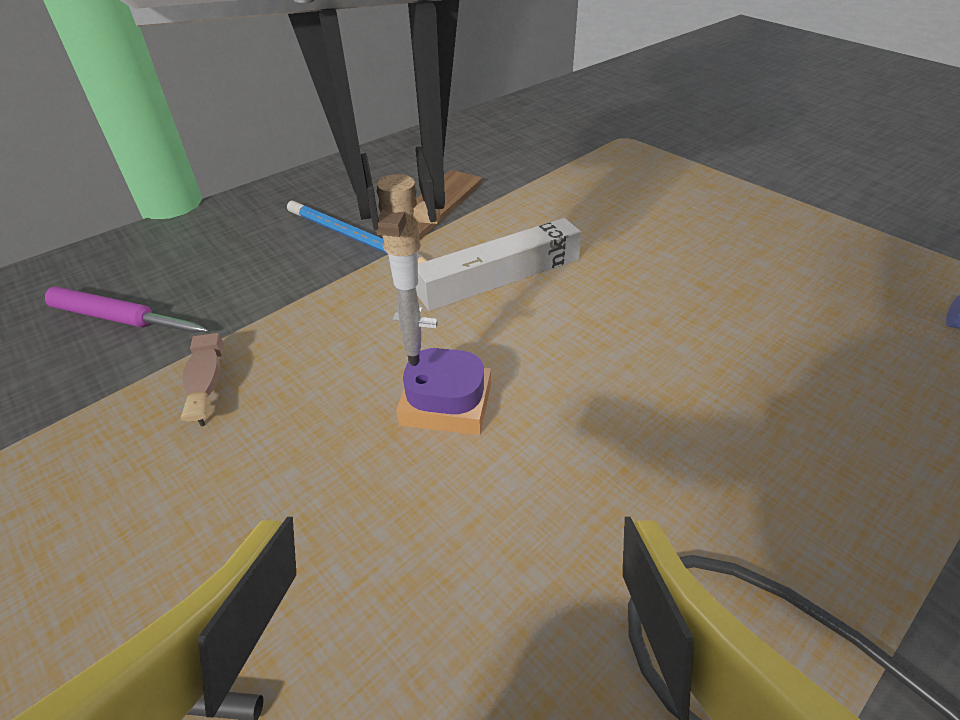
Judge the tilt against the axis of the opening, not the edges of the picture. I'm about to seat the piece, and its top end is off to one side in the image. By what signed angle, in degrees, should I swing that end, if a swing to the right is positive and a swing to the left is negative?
-2°
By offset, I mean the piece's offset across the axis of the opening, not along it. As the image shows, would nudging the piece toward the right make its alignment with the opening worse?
No
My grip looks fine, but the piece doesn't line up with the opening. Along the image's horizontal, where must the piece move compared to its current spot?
To the right of it.
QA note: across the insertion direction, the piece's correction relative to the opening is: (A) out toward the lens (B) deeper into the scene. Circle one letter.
A
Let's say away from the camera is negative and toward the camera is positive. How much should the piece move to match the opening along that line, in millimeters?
+2.1 mm
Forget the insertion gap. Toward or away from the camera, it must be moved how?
Toward the camera
